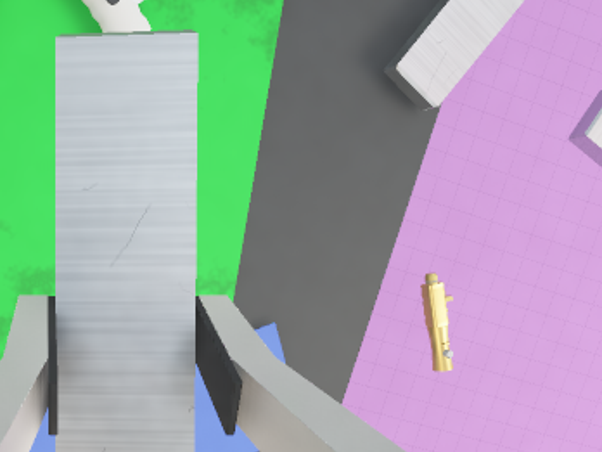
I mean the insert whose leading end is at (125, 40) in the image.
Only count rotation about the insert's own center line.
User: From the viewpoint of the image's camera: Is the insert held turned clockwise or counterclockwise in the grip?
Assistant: counterclockwise

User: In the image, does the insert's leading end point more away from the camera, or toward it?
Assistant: away
